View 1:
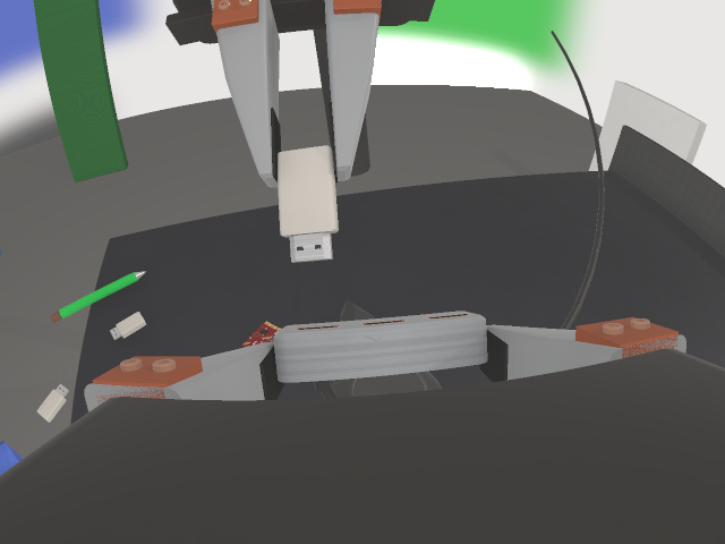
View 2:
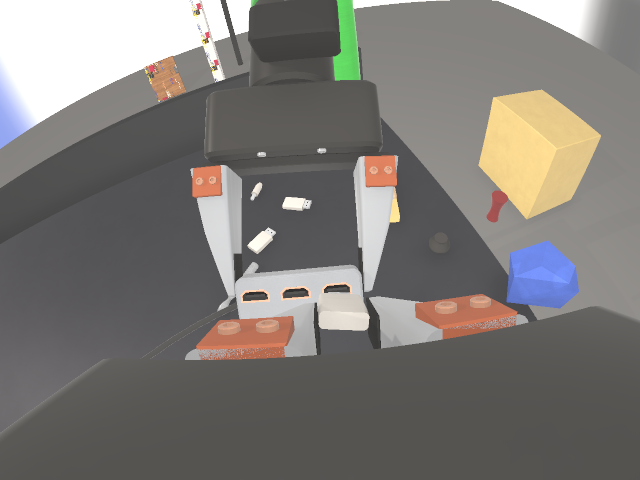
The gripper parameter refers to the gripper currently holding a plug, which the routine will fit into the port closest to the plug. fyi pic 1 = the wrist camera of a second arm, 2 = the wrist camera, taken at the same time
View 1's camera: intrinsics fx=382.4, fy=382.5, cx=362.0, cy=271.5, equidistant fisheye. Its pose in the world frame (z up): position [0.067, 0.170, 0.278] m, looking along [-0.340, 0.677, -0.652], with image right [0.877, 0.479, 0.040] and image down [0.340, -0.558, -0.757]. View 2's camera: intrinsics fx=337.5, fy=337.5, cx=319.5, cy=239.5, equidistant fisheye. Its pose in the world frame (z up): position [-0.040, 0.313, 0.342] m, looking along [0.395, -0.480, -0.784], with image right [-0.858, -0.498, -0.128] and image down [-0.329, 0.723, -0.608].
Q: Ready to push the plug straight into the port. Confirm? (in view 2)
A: No. Twist the plug 8° counterclockwise, as seen from its rear end. Shift the plug 1.5 mm toward the bottom of the picture. Then guide it straight in.
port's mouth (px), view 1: (317,327)
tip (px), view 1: (311,260)
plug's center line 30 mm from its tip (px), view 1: (306,174)
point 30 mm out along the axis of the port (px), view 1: (310,240)
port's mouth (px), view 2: (336,289)
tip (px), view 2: (338,296)
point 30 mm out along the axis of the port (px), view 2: (339,303)
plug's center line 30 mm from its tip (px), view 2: (342,314)
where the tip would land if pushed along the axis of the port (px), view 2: (336,286)
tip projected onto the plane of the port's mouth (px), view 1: (316,328)
